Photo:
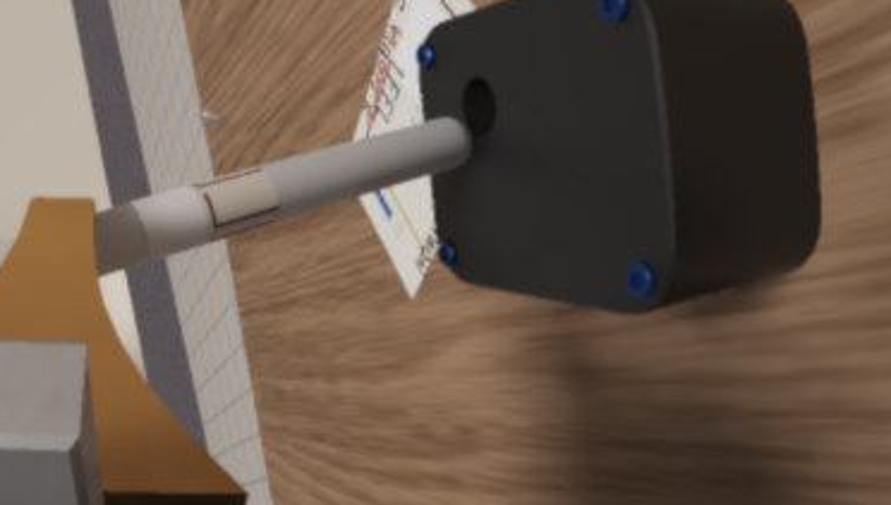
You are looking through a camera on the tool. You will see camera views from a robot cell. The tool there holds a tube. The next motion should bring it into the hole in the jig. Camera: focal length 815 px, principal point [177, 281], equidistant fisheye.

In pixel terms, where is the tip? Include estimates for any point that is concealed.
[464, 138]
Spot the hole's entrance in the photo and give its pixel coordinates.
[479, 106]
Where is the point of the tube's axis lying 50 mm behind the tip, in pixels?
[200, 214]
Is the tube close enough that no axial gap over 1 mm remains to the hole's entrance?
Yes
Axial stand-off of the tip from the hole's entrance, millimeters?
0.3 mm
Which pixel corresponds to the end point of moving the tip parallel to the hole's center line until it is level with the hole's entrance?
[466, 137]
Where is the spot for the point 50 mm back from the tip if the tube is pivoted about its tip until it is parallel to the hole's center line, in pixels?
[176, 169]
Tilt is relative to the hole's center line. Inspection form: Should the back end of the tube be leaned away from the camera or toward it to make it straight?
The back end should be leaned 8° away from the camera.
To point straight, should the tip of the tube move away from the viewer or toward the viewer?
toward
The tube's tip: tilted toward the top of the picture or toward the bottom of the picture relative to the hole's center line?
Up
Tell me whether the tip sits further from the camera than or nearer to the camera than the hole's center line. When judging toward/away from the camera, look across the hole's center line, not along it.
Further
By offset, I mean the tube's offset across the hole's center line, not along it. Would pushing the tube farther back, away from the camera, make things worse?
Yes
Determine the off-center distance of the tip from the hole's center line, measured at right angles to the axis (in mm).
6.9 mm
